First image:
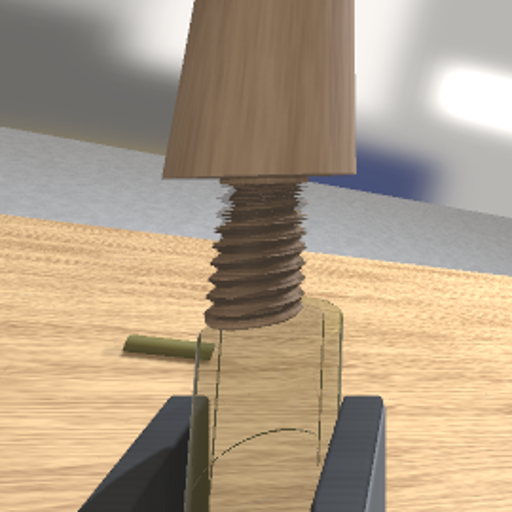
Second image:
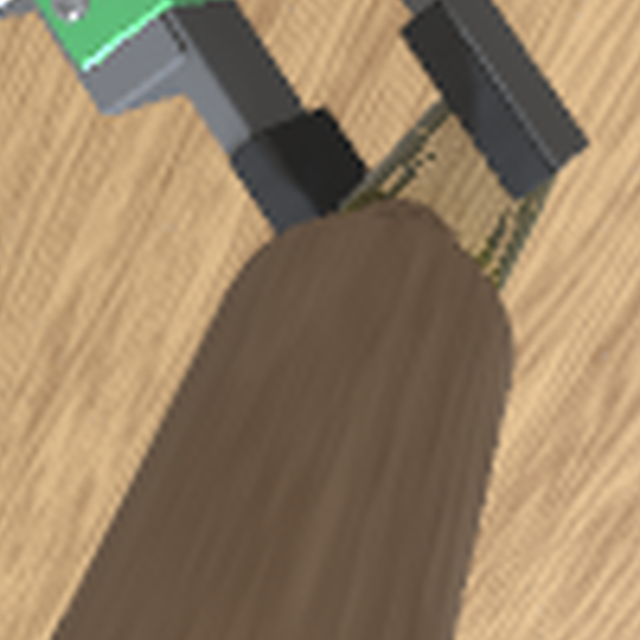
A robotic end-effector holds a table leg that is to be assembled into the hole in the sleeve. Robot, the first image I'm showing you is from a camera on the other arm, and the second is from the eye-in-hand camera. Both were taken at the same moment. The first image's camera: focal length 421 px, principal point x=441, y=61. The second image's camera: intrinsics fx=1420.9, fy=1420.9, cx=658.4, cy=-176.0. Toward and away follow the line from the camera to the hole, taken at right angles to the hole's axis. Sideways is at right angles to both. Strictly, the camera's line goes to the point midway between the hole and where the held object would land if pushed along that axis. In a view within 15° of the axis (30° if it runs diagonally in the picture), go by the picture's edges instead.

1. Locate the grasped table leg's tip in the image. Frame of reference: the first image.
x=255, y=315
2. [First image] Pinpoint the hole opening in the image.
x=274, y=322
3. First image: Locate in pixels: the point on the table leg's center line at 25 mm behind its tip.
x=267, y=164
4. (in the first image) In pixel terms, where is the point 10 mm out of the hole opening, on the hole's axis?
x=277, y=262
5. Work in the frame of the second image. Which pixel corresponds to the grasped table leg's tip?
x=399, y=254
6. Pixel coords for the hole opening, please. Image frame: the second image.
x=404, y=276
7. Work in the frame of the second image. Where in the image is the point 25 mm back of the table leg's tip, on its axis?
x=360, y=364
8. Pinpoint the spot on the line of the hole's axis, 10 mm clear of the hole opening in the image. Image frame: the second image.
x=382, y=309
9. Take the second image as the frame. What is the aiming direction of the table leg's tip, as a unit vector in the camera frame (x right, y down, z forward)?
[-0.01, -0.17, 0.99]
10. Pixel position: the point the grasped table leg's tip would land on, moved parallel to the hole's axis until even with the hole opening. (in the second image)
x=404, y=247
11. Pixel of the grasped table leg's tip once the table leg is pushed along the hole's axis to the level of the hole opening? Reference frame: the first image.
x=254, y=330
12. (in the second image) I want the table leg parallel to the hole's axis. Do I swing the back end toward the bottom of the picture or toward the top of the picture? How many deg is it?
Up, 5°
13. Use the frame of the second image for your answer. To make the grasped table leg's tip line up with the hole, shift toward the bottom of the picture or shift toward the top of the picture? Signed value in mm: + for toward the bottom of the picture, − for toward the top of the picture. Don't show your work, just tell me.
3.7
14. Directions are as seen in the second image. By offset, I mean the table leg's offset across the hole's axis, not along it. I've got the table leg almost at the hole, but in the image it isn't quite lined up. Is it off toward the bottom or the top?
top
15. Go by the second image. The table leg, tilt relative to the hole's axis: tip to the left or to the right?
Left
